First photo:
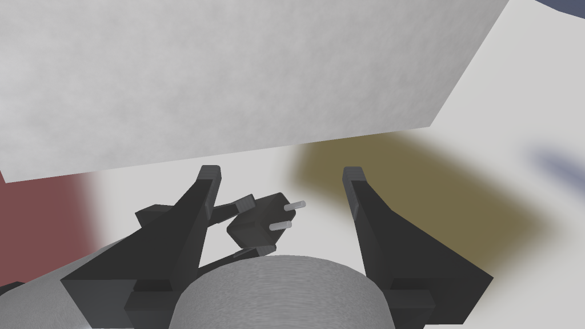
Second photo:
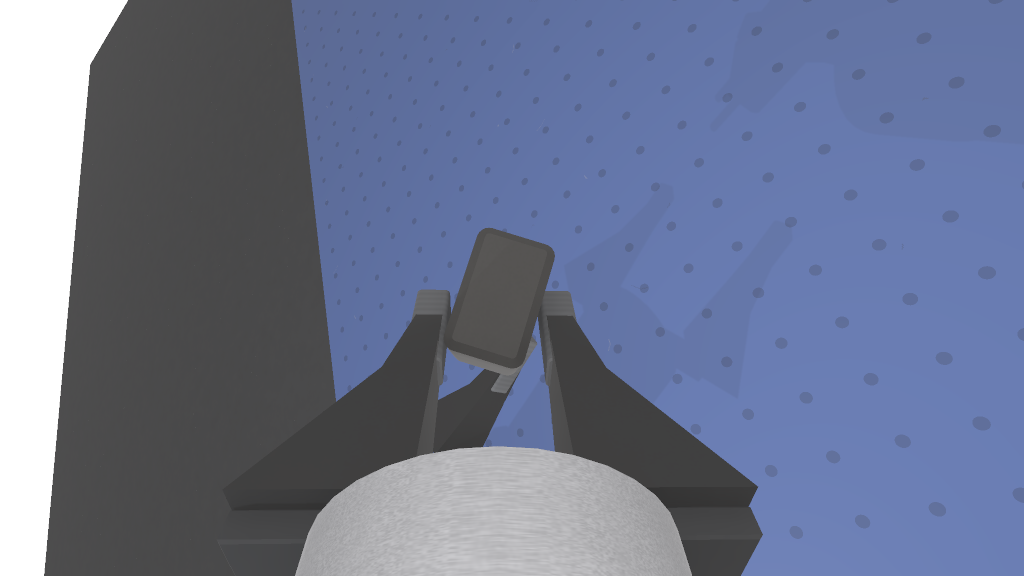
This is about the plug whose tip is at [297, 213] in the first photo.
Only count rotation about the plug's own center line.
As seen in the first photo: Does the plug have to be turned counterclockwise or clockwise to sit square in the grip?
Clockwise

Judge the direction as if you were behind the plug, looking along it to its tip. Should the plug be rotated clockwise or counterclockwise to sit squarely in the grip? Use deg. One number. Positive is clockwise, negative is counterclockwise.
-17

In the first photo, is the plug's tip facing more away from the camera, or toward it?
Toward
